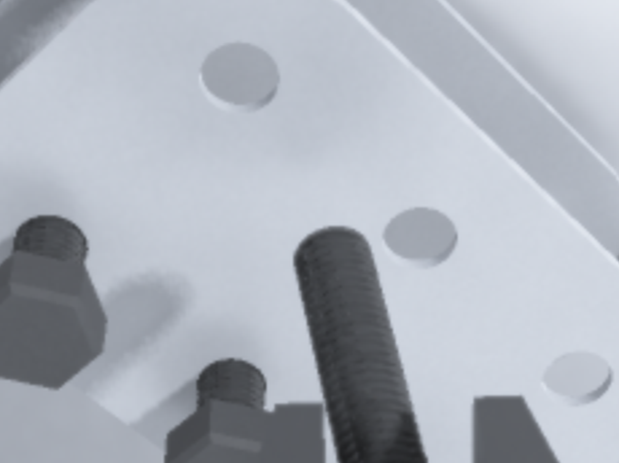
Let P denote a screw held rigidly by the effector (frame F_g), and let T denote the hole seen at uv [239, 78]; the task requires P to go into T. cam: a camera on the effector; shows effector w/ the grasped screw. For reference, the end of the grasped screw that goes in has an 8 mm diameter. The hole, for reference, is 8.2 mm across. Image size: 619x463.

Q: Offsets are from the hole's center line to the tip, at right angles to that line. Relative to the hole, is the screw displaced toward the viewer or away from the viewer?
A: Away from the viewer
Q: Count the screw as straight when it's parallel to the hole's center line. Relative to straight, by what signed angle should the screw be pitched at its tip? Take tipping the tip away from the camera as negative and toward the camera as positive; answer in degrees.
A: -5°
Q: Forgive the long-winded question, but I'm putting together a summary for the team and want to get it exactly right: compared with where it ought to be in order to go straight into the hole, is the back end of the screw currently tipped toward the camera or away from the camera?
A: Away
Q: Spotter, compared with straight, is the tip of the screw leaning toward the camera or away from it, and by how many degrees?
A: Toward the camera, 5°
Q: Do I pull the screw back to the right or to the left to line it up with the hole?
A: left
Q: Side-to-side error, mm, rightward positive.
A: 9.3 mm
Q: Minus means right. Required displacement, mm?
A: 9.3 mm
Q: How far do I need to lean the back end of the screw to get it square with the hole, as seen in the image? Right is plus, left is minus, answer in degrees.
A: -8°
